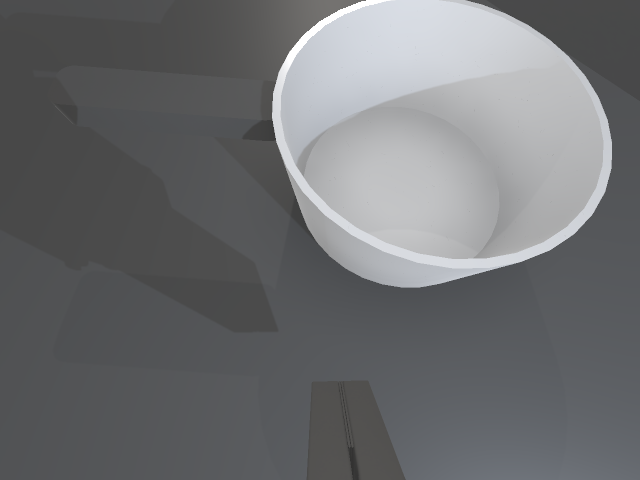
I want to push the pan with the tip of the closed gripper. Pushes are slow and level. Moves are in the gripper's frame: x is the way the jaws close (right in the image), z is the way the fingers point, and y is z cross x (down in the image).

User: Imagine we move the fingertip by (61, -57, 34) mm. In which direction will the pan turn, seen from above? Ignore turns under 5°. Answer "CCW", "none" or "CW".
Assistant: CCW

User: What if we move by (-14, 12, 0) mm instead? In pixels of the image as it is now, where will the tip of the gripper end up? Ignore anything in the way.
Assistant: (302, 436)

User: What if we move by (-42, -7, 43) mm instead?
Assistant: (247, 338)

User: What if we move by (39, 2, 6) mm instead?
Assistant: (435, 400)

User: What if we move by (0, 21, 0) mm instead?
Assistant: (339, 455)
